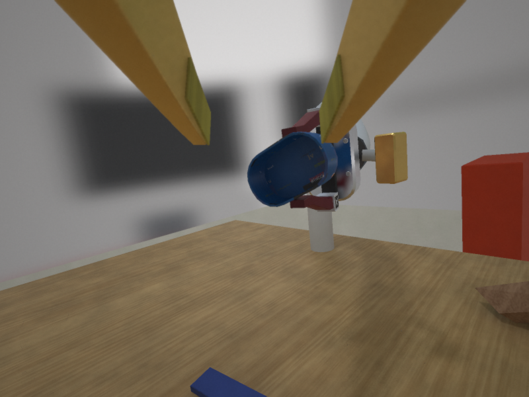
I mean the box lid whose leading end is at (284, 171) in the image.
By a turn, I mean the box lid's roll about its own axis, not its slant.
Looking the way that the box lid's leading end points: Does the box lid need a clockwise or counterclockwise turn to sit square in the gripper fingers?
counterclockwise

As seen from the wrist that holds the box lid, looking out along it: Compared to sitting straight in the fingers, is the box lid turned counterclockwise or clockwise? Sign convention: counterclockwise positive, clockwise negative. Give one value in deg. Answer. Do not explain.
-23
